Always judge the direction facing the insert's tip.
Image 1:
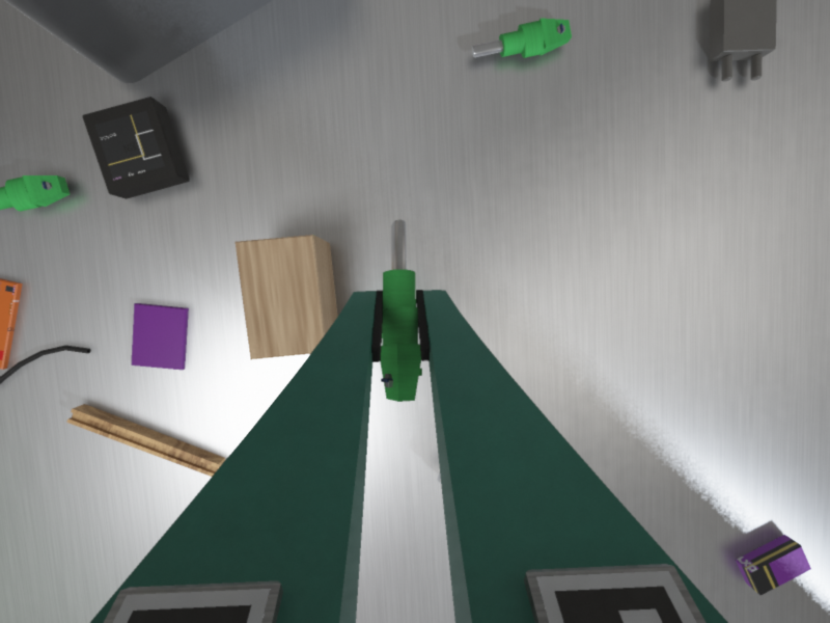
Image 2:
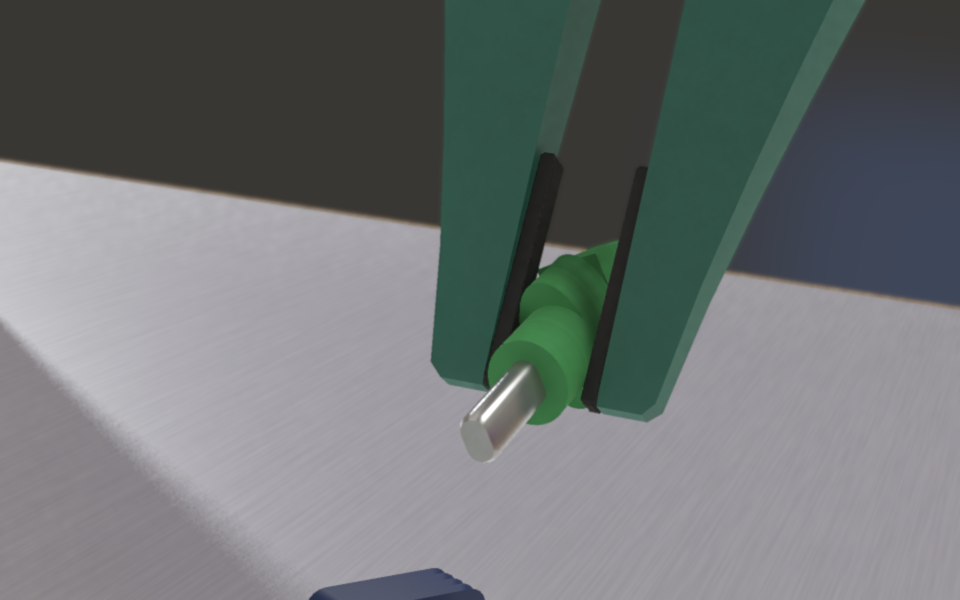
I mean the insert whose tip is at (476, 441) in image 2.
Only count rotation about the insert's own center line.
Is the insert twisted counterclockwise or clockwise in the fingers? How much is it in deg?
25° counterclockwise
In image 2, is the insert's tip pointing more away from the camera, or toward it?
toward
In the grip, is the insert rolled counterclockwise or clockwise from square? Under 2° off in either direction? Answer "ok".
counterclockwise
